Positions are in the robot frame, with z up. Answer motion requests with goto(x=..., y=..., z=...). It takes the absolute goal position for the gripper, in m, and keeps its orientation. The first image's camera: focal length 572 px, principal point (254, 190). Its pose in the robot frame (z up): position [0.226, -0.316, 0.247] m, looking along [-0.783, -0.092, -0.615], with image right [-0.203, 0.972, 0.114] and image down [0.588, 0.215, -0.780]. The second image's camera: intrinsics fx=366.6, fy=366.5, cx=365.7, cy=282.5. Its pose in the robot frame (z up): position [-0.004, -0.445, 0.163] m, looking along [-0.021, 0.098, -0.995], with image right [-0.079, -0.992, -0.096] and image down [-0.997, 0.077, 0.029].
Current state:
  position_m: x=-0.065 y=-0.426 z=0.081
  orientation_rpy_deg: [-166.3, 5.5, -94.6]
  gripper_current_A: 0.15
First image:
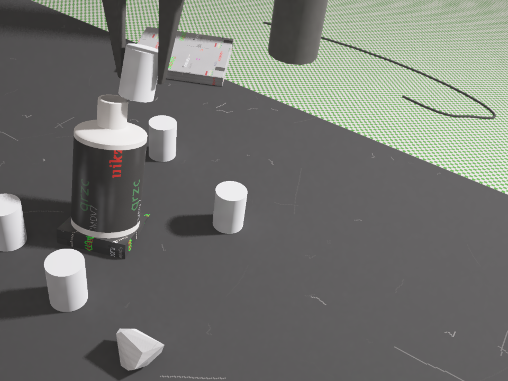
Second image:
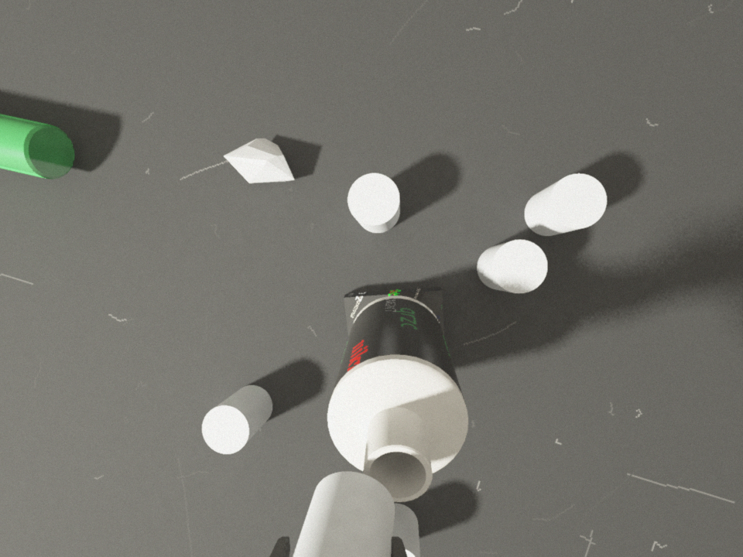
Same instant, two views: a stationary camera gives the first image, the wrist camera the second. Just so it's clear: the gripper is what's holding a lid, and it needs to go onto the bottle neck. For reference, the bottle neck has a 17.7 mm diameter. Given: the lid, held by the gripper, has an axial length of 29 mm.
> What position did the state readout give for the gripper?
x=-0.065 y=-0.426 z=0.081
